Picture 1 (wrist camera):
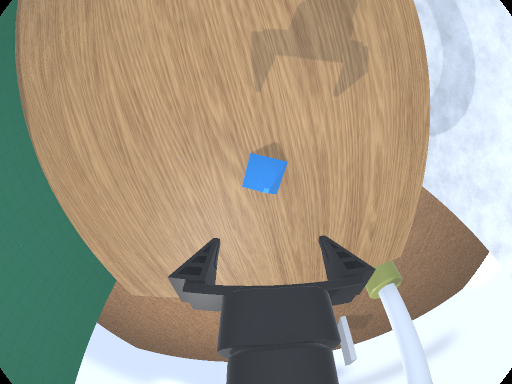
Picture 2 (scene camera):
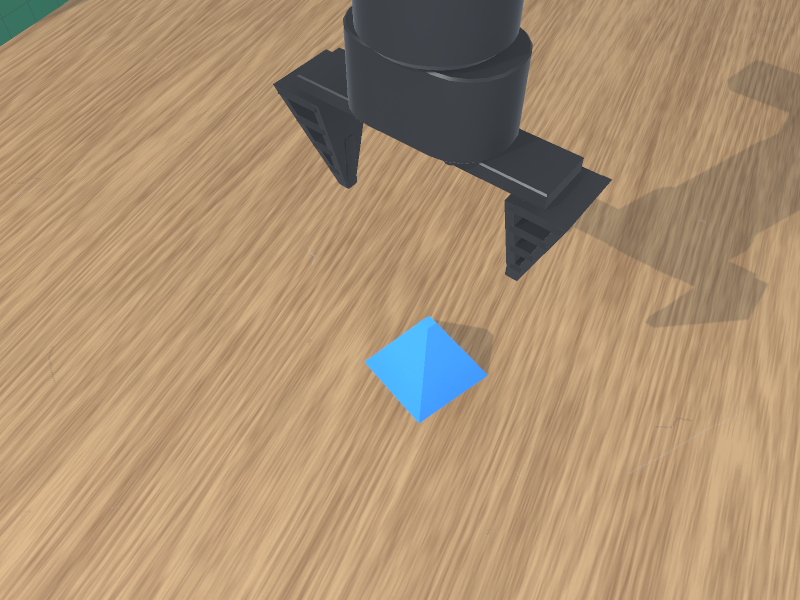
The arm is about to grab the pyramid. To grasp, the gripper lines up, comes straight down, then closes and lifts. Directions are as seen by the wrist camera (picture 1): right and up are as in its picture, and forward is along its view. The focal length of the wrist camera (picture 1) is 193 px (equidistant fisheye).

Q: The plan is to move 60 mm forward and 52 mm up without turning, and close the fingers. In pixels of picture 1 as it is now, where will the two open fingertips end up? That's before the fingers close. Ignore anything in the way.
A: (231, 174) and (301, 173)

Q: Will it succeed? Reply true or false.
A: false
